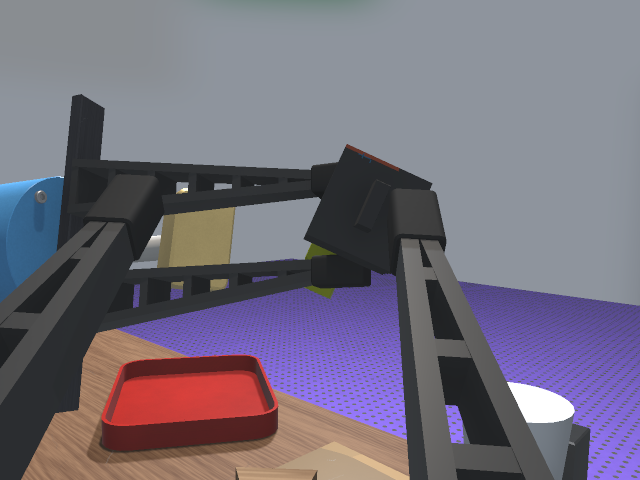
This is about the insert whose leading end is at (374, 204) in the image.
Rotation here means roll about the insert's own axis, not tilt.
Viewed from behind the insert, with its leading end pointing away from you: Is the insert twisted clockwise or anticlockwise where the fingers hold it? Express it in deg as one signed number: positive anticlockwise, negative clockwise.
24

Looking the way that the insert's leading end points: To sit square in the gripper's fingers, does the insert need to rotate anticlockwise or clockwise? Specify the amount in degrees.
24° clockwise

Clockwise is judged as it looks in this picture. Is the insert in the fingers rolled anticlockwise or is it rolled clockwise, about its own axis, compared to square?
Clockwise

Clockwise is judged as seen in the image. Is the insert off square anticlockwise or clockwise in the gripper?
Clockwise
